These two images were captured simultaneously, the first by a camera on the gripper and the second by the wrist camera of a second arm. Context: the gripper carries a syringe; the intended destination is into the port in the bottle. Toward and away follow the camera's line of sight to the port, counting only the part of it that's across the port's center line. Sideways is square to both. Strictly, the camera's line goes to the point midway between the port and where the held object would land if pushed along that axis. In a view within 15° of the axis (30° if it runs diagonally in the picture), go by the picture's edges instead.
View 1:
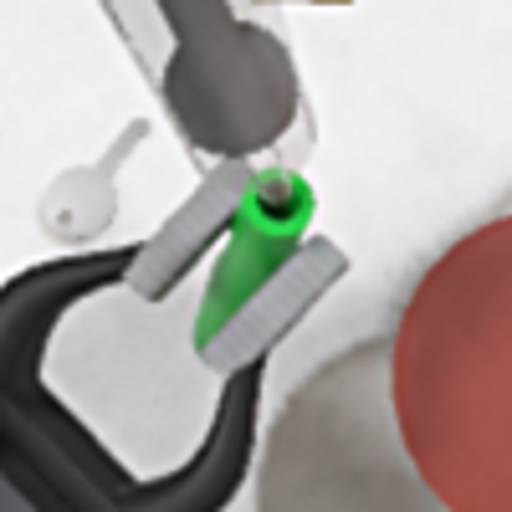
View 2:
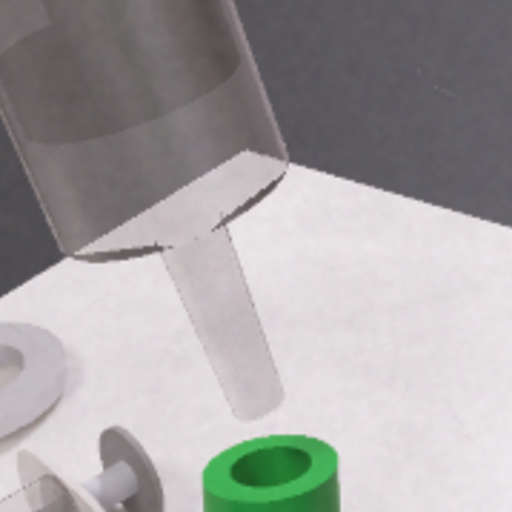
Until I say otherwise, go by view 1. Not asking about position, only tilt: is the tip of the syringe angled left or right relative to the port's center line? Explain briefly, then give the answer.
Tip at [276, 190]
50 mm back along its center line: [206, 31]
If it were straight, that would be at [334, 33]
The difference has a component of 121.1 px left
At about 8.29 px/mm, that's 121.1 / 8.29 = 14.6 mm
Its rear end leans asin(14.6 / 50) = 17° that way, so its tip points right
Final answer: Right

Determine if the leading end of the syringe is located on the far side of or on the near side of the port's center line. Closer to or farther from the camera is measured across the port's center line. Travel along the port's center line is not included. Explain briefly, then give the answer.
View 1: tip at [276, 190], port at [279, 201]
View 2: tip at [259, 403], port at [271, 466]
Let g be the gap along the axis, d the offset away from view 1's camera, and s the offset to the right in view 1
s ≈ -1.1 mm
In view 1 it looks 1.4 mm out along the axis: 0.4 g + 0.92 d + 0.01 s = 1.4
In view 2 it looks 5.5 mm out along the axis: 0.89 g + 0.46 d + 0.07 s = 5.5
Solving: g = 7.1 mm, d = -1.5 mm
Final answer: Near side
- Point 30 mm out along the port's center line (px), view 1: [310, 122]
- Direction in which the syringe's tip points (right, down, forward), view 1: [0.30, 0.26, 0.92]
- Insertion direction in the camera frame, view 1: [-0.01, 0.25, 0.97]
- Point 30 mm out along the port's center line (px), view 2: [259, 155]
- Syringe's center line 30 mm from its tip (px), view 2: [143, 113]
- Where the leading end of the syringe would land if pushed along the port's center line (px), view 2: [262, 476]
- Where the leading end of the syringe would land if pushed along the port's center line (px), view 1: [270, 206]
